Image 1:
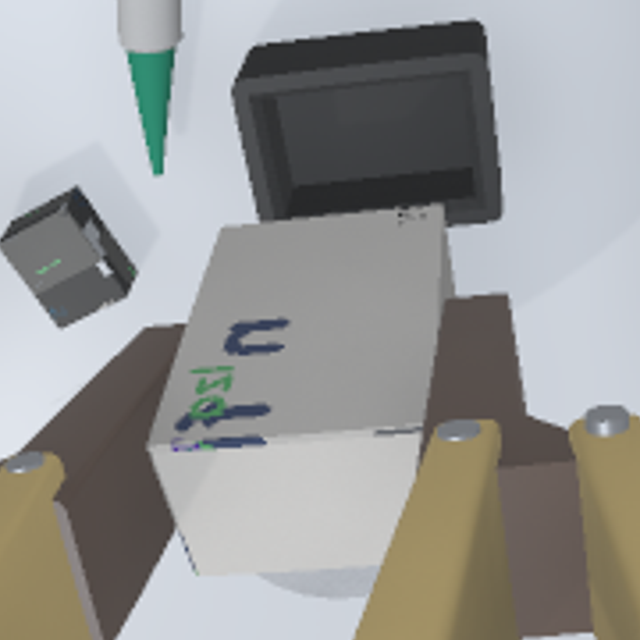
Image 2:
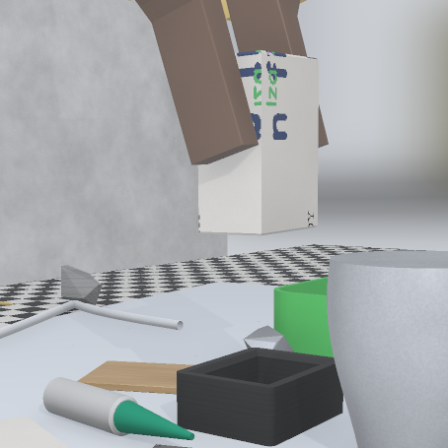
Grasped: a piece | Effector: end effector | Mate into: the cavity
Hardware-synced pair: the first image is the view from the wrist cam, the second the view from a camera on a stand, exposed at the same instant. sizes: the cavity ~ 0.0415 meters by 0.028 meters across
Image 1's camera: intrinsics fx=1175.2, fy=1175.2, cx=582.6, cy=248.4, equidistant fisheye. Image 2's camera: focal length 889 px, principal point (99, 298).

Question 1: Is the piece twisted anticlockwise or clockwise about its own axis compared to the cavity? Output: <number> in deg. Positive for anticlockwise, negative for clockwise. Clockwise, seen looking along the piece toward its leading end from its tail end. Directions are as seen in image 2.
0
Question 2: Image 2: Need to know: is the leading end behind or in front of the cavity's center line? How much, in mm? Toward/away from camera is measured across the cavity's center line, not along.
1.0 mm in front
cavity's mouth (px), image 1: (369, 152)
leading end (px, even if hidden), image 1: (342, 275)
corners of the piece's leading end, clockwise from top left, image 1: (226, 228), (439, 206), (455, 320), (254, 339)
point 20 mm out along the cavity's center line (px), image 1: (362, 198)
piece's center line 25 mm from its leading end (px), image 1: (328, 361)
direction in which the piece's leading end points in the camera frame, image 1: [-0.08, -0.51, 0.86]
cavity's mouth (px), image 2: (261, 365)
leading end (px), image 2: (259, 230)
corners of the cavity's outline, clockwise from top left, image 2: (195, 371), (258, 350), (325, 359), (266, 382)
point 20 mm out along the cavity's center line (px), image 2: (262, 309)
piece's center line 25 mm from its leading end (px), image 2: (259, 157)
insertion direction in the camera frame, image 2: [0.02, 0.99, 0.15]
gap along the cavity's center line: 47.9 mm
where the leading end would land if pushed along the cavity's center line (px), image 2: (259, 366)
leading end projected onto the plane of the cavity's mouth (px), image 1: (362, 151)
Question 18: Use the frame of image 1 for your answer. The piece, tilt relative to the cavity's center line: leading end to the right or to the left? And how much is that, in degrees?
0°
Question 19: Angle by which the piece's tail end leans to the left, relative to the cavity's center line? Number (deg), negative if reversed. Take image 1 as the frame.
0
